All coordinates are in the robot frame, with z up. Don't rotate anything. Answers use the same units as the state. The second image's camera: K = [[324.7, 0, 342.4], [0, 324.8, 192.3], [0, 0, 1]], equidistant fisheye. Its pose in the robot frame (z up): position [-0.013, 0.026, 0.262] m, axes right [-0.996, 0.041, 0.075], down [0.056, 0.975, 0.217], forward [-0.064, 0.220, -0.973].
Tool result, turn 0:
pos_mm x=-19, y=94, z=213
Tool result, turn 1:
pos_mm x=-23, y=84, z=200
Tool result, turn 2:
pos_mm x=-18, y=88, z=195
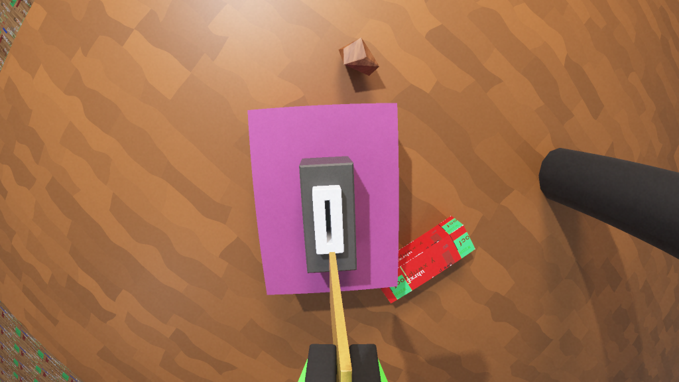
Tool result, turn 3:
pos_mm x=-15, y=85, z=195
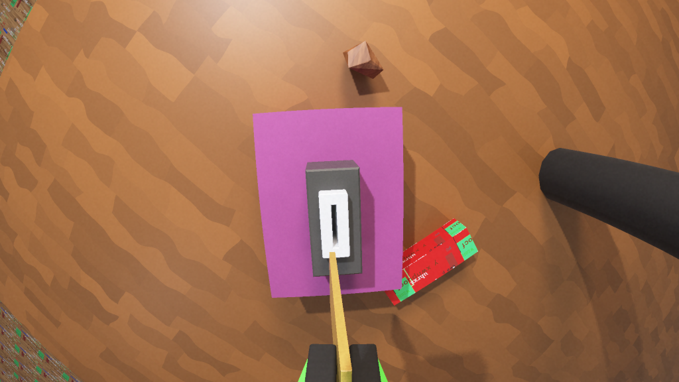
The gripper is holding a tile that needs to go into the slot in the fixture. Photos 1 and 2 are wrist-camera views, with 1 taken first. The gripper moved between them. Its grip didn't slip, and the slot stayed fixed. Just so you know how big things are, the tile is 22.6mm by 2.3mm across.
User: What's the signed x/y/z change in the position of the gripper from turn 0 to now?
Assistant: x=4, y=-9, z=-18

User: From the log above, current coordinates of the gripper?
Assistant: x=-15, y=85, z=195

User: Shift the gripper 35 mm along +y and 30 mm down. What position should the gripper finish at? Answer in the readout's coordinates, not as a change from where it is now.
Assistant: x=-15, y=120, z=165
